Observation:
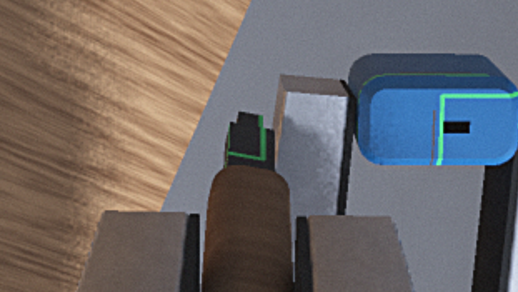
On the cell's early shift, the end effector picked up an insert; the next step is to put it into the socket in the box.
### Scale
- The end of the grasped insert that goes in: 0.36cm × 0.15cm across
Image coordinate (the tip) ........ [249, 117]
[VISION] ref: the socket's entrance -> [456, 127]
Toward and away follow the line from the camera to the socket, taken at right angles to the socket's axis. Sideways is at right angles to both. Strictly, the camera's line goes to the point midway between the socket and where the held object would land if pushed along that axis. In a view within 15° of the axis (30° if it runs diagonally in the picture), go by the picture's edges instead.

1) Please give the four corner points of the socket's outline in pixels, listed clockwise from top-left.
[443, 121], [470, 121], [469, 133], [442, 133]
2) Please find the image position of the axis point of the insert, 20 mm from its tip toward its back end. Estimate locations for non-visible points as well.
[248, 193]
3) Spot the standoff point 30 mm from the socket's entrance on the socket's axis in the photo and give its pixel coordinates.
[506, 199]
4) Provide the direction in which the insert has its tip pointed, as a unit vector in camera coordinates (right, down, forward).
[0.02, -0.38, 0.92]
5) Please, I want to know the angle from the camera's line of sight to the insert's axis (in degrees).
28.7
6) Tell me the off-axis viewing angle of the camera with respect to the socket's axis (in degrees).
19.8
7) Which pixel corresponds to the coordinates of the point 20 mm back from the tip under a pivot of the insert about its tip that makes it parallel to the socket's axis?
[252, 161]
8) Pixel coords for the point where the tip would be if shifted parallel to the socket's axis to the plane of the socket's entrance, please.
[249, 116]
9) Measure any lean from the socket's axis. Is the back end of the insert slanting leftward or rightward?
It slants leftward.
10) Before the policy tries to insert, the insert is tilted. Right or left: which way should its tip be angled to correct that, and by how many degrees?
Left, 6.1 degrees
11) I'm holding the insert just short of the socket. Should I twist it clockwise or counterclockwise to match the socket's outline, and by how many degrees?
Counterclockwise, 11.2 degrees.
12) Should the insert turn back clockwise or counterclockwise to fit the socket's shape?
counterclockwise
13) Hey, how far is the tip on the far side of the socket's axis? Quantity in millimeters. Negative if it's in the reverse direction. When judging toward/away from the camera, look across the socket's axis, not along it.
-12.4
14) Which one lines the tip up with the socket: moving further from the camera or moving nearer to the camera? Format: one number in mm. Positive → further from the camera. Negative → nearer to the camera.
+12.4
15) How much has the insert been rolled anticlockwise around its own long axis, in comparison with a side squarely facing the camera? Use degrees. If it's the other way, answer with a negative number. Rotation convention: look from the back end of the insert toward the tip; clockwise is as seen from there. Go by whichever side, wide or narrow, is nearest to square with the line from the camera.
-10.6
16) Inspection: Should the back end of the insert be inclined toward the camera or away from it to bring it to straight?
The back end should be inclined 11.3° toward the camera.
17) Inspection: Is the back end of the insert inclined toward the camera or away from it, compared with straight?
The back end is inclined 11.3° away from the camera.
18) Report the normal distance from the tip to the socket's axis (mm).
29.7
